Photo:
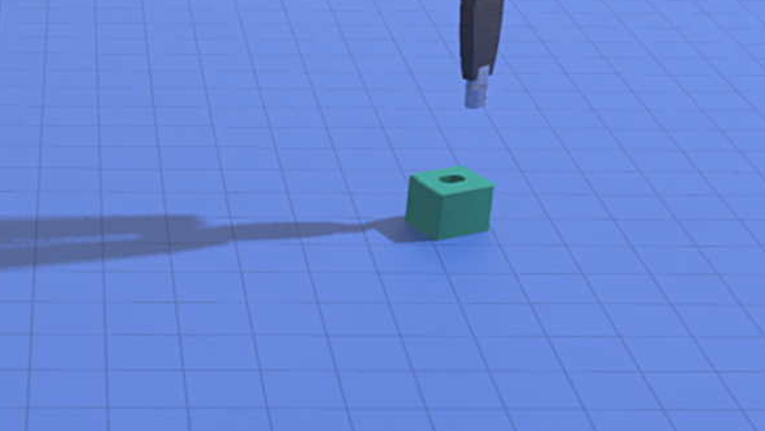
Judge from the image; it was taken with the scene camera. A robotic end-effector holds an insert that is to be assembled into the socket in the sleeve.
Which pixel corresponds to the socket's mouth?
(451, 179)

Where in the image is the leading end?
(475, 105)

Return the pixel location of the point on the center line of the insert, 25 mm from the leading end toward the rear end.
(481, 8)

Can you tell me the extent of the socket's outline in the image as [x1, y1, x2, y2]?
[438, 174, 465, 183]

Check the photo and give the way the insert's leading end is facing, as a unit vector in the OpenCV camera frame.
[0.03, 0.89, 0.45]

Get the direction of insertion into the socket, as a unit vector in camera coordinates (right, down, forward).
[-0.02, 0.88, 0.47]

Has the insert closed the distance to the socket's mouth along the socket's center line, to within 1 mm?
No

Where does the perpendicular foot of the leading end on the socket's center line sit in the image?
(459, 107)

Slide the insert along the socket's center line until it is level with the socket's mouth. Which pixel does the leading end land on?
(467, 176)

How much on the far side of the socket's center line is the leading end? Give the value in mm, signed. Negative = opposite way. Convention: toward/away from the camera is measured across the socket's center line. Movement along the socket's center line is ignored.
3

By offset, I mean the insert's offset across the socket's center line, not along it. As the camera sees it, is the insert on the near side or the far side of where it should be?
the far side

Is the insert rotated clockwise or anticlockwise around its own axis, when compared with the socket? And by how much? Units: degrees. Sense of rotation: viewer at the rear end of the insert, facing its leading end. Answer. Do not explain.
Anticlockwise, 16.6 deg

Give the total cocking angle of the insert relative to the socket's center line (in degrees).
3.0 deg
